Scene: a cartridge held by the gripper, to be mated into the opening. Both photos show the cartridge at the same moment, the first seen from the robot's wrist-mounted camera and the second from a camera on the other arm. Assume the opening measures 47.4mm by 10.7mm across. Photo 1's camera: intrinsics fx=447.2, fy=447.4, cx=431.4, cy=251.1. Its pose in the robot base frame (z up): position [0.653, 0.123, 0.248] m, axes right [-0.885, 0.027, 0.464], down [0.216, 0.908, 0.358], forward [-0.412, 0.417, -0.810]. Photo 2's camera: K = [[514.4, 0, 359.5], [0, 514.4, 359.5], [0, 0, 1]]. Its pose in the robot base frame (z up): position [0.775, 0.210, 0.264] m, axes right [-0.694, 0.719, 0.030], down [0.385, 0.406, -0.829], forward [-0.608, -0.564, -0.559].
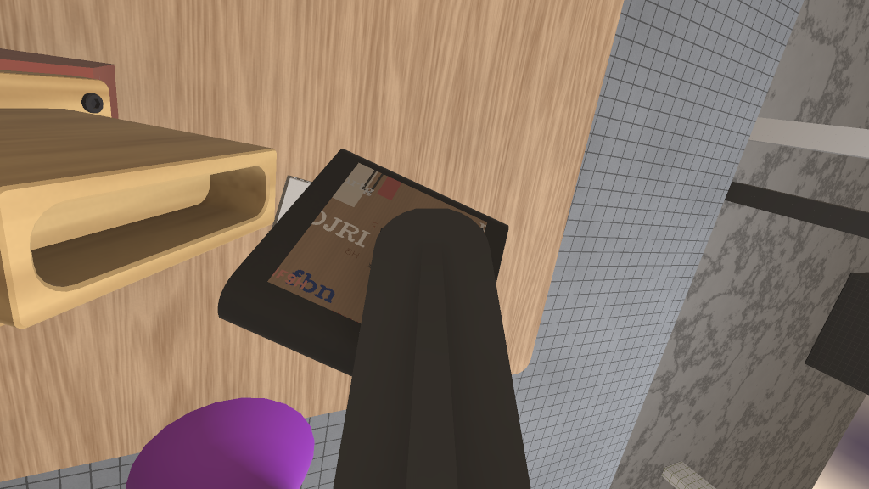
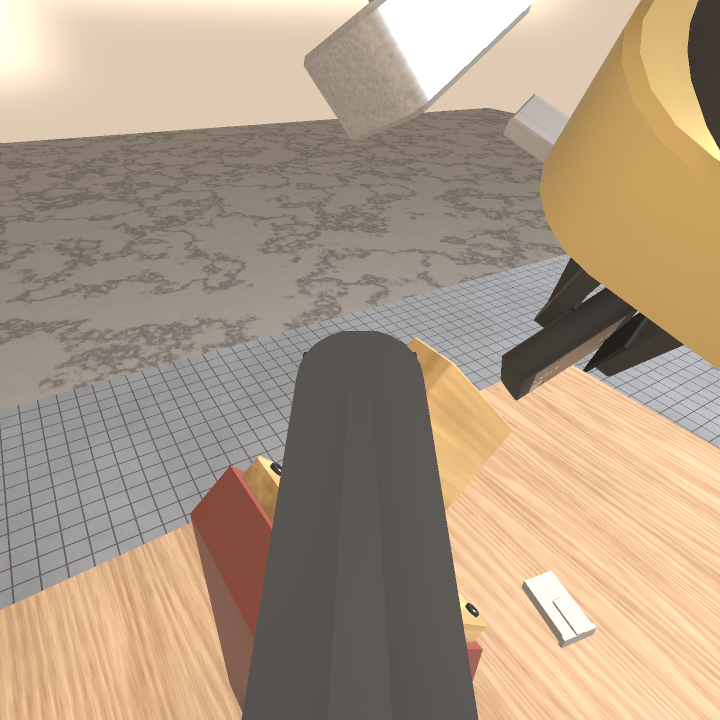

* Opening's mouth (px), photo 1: x=187, y=212
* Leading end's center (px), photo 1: x=292, y=219
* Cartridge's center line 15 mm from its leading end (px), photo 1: x=364, y=252
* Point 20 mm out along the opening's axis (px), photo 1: x=298, y=237
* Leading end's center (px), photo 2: x=509, y=380
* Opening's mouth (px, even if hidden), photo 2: x=468, y=387
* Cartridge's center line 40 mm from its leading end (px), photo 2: x=616, y=311
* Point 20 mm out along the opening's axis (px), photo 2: x=509, y=337
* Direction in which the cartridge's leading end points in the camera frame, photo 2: [-0.82, 0.56, 0.09]
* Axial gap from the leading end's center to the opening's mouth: 11 mm
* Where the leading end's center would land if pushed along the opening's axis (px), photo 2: x=488, y=406
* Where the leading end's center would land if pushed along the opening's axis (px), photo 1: x=239, y=208
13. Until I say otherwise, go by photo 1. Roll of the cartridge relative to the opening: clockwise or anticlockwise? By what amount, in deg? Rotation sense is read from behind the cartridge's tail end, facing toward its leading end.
Anticlockwise, 23 deg
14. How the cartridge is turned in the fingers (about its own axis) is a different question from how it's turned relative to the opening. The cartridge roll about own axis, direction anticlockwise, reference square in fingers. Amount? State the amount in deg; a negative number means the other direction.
-11
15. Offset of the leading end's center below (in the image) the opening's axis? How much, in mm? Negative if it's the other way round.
-3
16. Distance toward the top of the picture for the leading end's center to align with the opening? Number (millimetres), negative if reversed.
-3
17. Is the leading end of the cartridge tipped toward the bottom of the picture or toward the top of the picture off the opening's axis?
Up
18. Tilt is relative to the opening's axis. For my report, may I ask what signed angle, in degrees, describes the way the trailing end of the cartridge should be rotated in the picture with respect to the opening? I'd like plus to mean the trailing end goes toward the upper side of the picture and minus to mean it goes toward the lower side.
+12°
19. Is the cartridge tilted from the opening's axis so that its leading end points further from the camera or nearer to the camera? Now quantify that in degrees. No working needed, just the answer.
Nearer, 12 deg
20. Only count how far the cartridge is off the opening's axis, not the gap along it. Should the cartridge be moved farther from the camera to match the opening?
No
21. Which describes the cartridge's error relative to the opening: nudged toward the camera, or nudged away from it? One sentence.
It's nudged away from the camera.
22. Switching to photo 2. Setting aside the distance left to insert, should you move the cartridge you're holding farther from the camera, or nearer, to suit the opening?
Nearer
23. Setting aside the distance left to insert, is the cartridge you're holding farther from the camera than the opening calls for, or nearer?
Farther
